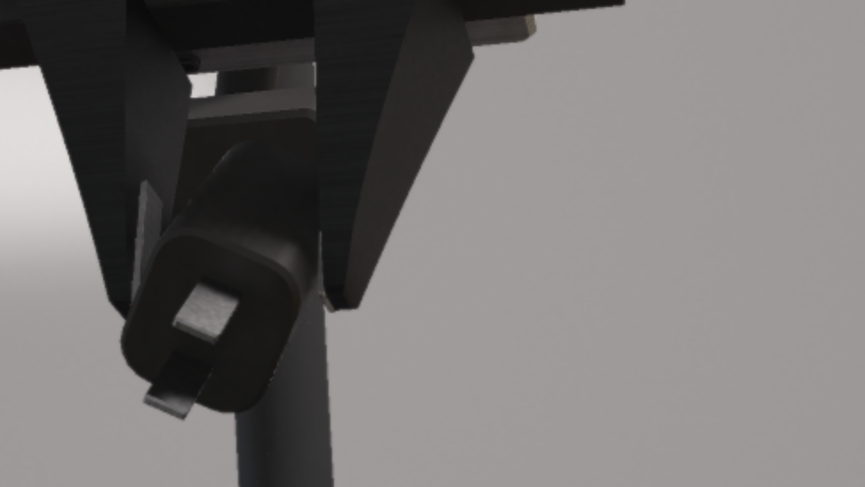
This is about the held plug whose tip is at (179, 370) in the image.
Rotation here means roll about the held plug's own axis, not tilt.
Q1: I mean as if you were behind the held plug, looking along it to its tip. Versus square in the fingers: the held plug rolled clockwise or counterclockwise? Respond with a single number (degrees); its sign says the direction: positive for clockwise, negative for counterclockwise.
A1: -30
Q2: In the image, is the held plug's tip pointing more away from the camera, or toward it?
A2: toward
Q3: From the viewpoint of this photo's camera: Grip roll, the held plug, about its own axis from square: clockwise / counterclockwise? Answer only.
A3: clockwise
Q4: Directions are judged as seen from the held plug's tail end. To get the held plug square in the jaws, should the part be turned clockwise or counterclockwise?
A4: clockwise
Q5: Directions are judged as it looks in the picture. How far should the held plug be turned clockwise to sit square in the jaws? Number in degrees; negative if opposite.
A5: -30
